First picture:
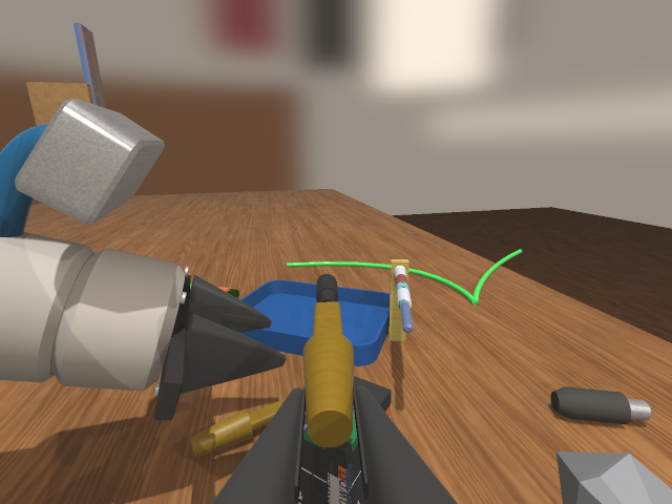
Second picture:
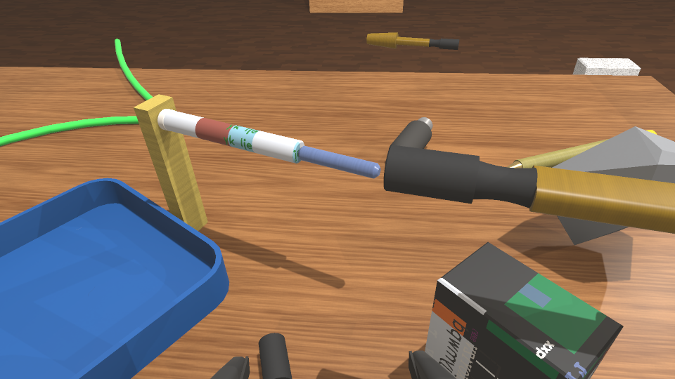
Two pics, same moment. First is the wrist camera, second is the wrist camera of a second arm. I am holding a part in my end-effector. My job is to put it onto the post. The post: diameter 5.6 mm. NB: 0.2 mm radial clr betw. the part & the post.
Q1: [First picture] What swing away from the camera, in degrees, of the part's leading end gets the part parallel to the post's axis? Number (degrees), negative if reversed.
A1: -1
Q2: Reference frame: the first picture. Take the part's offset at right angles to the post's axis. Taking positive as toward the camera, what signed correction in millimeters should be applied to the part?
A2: -29.7 mm
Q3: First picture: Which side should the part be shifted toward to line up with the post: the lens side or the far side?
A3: the far side
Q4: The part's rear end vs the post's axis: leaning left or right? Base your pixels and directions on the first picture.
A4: right
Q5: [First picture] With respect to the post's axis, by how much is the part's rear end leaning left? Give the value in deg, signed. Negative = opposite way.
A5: -9
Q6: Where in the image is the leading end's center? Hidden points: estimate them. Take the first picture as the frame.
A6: [326, 283]
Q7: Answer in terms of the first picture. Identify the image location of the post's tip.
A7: [408, 329]
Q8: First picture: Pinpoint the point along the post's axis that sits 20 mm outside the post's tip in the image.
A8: [410, 349]
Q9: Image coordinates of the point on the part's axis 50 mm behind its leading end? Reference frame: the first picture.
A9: [328, 333]
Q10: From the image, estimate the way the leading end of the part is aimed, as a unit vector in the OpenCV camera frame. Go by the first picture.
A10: [-0.03, -0.27, 0.96]
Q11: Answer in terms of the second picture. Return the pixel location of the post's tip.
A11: [379, 171]
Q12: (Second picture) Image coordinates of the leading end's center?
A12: [387, 167]
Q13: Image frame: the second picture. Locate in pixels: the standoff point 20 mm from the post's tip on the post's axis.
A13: [435, 185]
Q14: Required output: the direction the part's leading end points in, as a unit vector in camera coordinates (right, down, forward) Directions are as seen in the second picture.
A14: [-0.96, -0.15, 0.24]
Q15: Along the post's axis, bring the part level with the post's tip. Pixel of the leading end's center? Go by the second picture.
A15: [317, 150]
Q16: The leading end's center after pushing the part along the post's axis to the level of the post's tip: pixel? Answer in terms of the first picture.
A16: [331, 271]
